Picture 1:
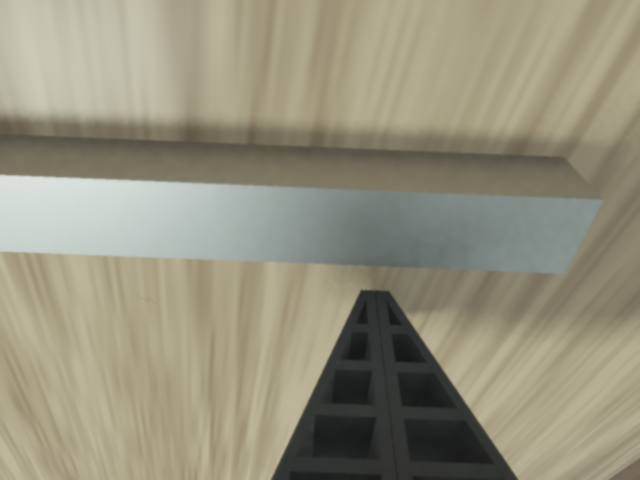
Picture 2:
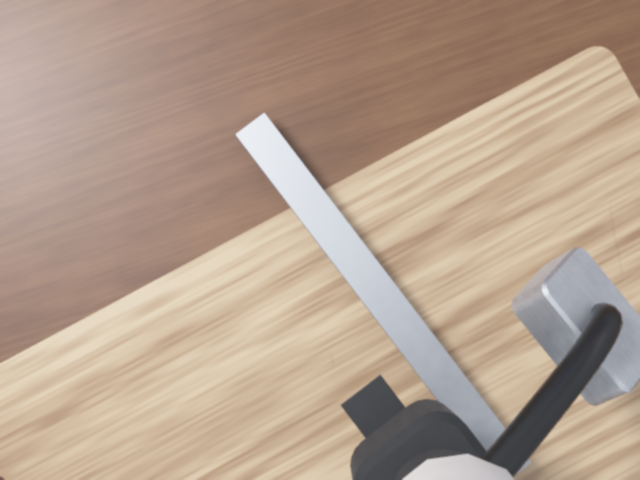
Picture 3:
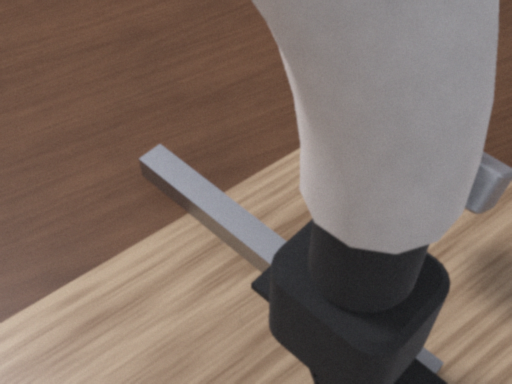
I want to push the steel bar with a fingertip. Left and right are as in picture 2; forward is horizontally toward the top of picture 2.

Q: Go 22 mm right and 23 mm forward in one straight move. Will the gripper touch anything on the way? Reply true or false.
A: true
